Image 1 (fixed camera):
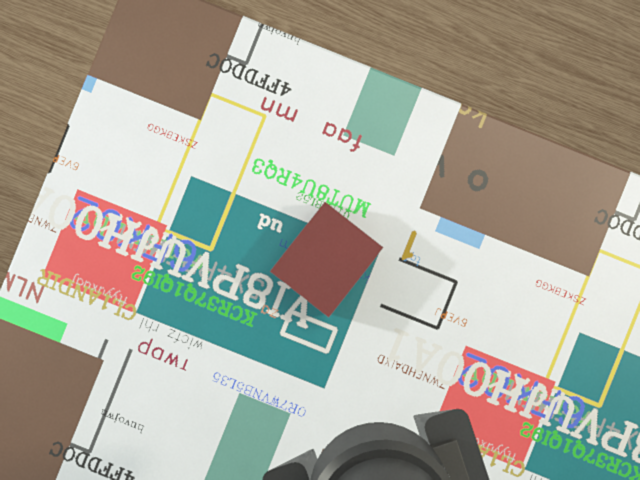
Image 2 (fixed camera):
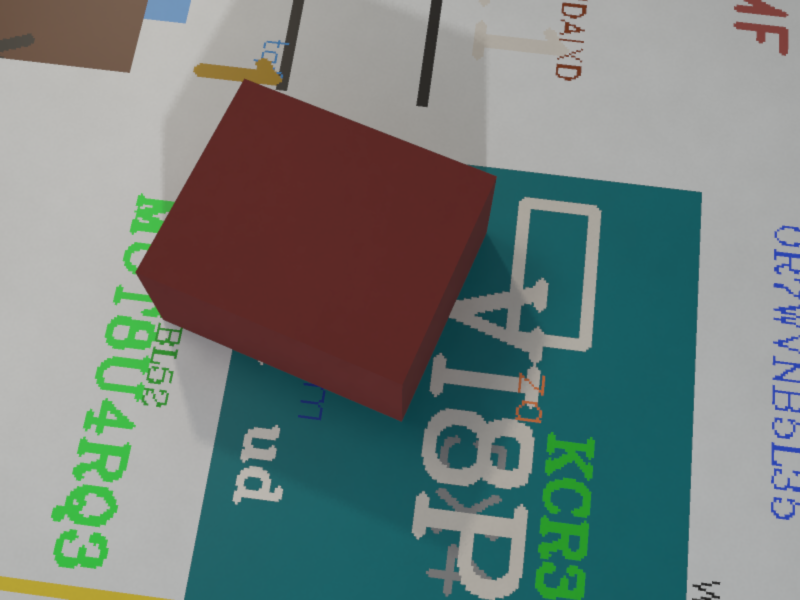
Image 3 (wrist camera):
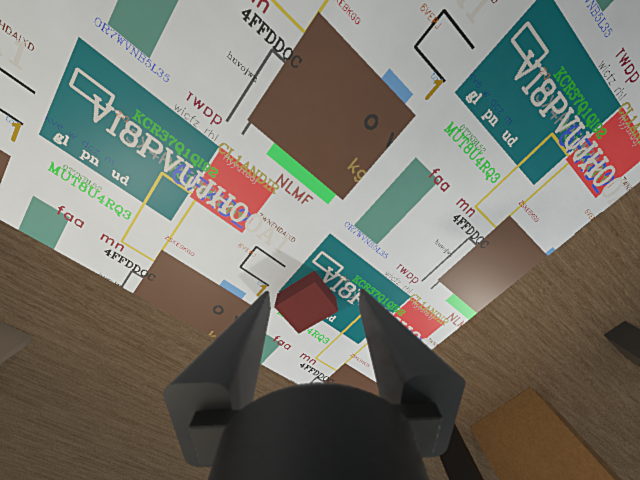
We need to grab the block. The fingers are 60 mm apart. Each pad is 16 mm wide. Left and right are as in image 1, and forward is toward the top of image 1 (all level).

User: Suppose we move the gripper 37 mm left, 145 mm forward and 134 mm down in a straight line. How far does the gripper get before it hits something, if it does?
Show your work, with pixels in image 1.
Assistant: Path of the gripper's tip: (367, 444) to (307, 204)
Height above the table: 163 mm to 29 mm
Nothing is in the way.
Answer: All the way
